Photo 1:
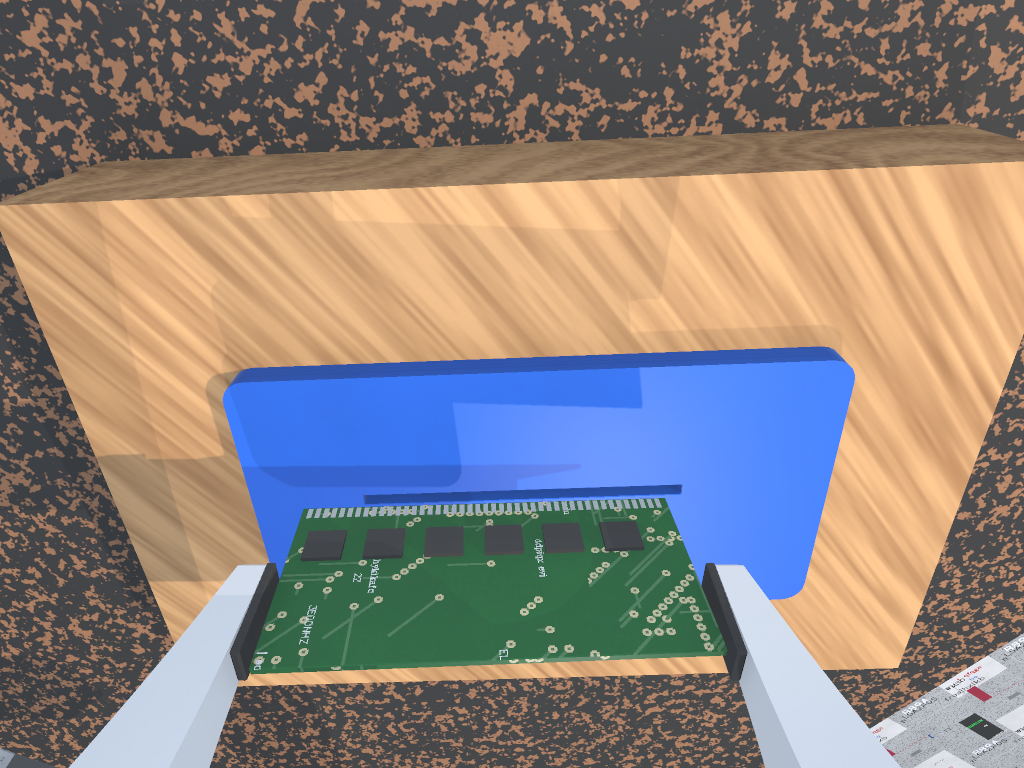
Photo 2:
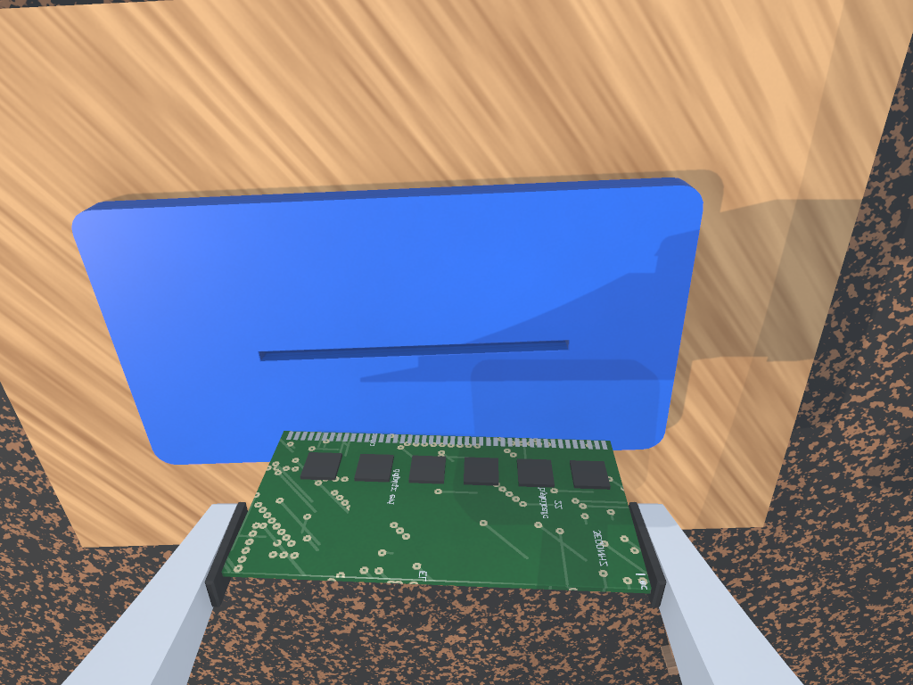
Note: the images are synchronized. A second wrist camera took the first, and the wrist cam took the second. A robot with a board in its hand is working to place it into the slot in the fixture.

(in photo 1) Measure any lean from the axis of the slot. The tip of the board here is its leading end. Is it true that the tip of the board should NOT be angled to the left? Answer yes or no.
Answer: yes

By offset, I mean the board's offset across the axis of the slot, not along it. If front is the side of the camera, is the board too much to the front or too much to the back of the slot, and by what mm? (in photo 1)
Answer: Too much to the front, 15.0 mm.

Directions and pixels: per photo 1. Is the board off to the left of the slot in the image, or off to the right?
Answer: It's off to the left.

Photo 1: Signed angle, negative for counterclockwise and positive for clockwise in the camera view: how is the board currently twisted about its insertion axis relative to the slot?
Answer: 2°
